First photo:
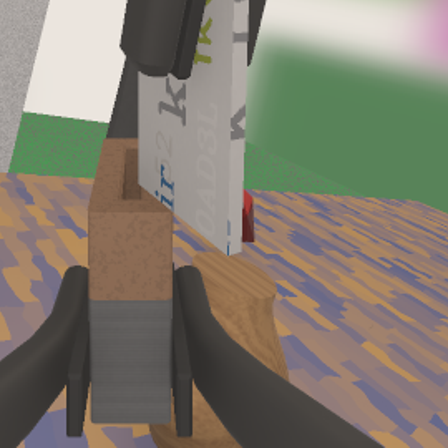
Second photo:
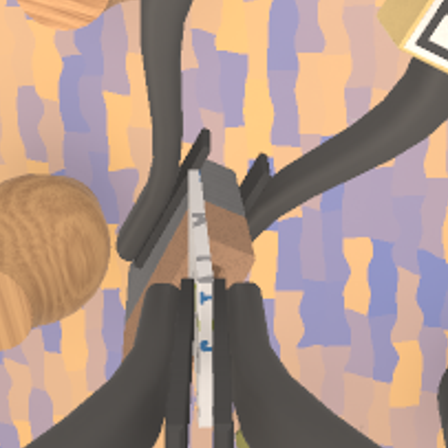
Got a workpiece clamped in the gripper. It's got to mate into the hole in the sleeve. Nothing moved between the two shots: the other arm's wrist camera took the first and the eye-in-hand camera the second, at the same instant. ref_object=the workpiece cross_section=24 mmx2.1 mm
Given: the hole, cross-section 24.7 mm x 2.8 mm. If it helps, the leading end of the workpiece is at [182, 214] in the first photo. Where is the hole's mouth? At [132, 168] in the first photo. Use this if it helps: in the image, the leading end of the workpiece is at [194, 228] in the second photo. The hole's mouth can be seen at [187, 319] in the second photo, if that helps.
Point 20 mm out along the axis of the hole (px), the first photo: [131, 58]
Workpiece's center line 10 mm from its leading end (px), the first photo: [183, 147]
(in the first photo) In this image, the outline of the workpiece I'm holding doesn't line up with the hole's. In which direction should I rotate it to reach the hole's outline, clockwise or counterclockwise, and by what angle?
Clockwise, 27°.
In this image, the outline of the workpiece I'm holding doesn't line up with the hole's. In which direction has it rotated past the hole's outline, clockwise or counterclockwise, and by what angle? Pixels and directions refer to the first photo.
Counterclockwise, 27°.
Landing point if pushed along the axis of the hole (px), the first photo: [182, 215]
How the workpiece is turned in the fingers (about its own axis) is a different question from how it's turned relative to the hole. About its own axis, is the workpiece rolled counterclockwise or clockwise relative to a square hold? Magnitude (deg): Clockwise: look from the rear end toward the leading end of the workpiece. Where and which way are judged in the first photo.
0°
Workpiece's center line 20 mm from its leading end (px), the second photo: [200, 299]
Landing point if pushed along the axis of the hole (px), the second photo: [194, 228]
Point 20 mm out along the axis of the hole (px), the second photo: [192, 403]
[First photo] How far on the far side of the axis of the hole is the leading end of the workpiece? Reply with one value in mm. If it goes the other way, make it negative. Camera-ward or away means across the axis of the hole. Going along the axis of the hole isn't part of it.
-17.9
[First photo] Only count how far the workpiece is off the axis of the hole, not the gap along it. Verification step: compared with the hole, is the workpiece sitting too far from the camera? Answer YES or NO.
NO
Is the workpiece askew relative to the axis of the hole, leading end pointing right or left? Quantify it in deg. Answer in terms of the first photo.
0°
